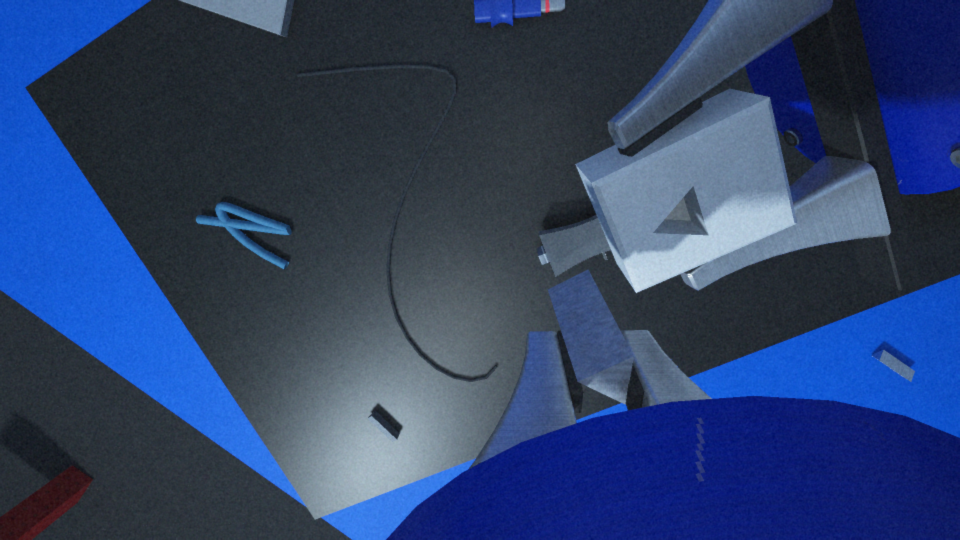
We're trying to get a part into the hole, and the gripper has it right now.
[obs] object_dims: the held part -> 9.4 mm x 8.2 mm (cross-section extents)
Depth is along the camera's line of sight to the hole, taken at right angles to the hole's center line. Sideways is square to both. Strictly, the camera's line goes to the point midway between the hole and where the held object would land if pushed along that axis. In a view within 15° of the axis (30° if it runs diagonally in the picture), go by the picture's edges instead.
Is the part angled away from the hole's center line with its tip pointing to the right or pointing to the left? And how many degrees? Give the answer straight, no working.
0°
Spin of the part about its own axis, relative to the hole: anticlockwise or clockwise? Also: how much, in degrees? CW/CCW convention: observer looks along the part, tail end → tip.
27° clockwise
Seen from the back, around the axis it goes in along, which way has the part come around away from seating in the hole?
Clockwise
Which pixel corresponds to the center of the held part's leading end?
(573, 289)
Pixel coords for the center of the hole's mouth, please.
(684, 218)
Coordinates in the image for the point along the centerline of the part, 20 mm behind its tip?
(595, 343)
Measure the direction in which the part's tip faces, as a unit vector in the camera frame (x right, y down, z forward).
[-0.03, -0.45, 0.89]
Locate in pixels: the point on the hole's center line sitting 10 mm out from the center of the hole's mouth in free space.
(707, 237)
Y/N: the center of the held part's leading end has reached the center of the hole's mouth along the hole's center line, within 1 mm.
Yes
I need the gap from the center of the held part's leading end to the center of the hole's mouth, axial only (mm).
0.2
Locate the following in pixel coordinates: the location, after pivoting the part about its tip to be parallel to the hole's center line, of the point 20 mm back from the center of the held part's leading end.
(595, 343)
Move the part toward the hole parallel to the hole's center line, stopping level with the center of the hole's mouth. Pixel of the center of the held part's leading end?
(573, 289)
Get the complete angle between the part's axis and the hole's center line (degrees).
0
